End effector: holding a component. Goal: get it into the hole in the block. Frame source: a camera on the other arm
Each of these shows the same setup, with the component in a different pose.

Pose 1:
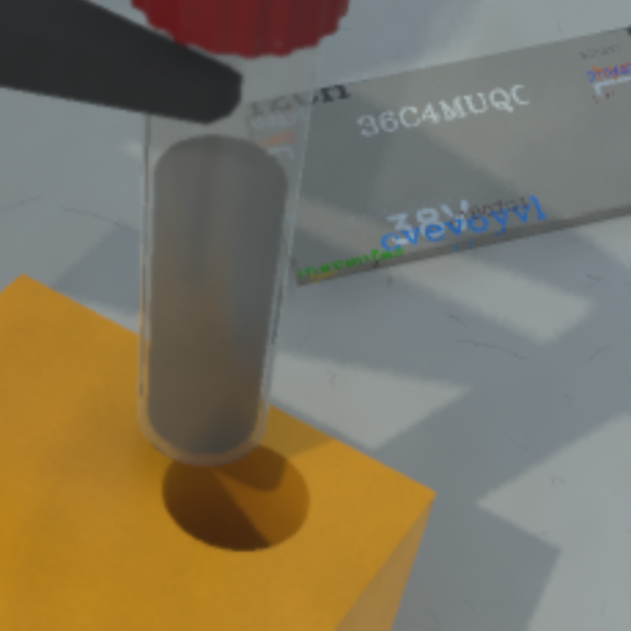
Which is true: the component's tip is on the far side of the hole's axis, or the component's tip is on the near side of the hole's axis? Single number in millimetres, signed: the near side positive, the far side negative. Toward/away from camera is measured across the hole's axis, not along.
-10.1
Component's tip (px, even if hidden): (201, 420)
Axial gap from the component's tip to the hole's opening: 4.1 mm

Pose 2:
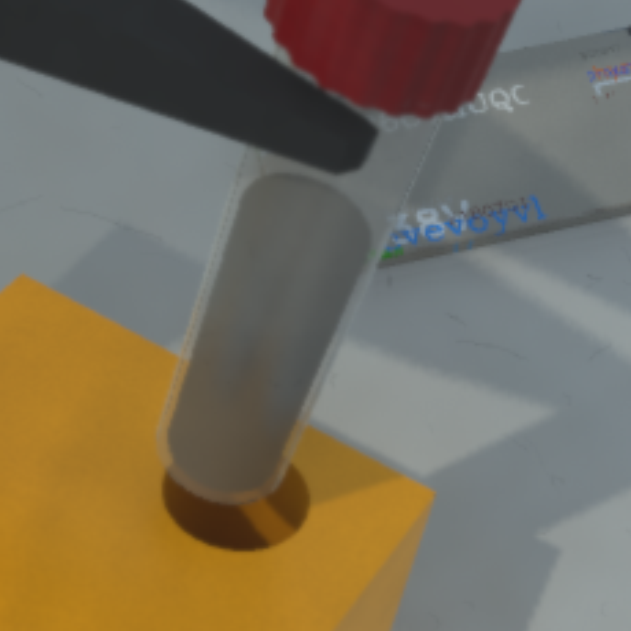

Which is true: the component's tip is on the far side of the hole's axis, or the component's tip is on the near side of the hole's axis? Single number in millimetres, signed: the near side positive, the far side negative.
-0.9
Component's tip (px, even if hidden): (220, 454)
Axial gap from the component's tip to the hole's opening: 6.7 mm
